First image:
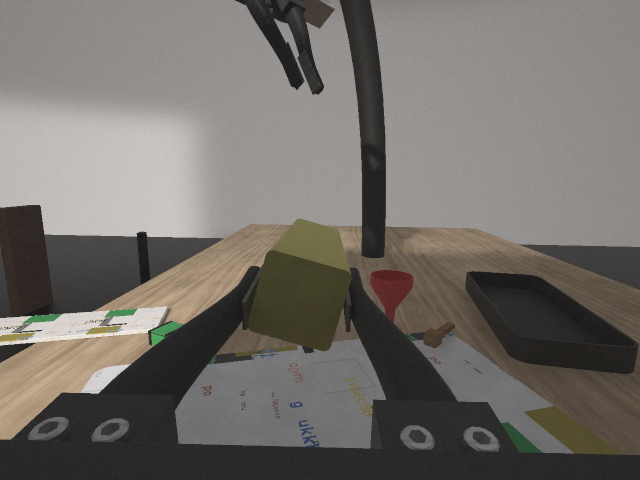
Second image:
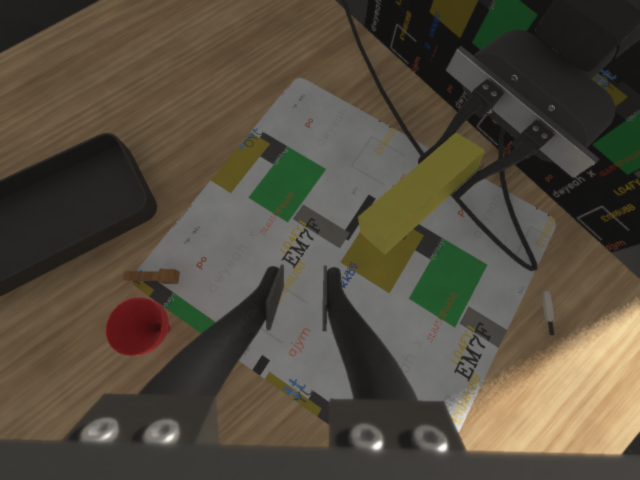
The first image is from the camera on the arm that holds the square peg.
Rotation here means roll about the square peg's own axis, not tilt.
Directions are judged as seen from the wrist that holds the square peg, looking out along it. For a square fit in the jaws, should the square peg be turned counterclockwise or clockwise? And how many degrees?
counterclockwise, 15 degrees
